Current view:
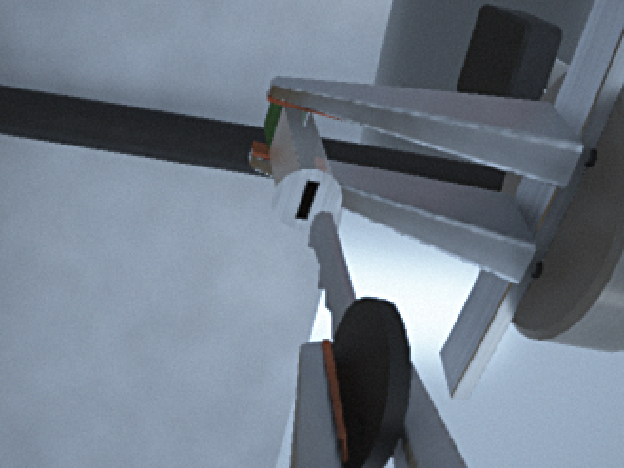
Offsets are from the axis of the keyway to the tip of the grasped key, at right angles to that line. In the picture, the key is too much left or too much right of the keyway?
Too much right

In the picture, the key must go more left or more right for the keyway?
More left

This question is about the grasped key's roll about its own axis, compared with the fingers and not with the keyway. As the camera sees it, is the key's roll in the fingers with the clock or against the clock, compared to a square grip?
with the clock

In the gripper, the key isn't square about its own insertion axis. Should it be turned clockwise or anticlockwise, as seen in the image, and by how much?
anticlockwise, 21°

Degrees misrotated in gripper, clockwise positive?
+21°

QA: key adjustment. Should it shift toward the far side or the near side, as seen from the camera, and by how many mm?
Far side, 1.7 mm

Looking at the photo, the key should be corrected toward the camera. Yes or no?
No

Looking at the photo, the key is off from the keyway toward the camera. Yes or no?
Yes
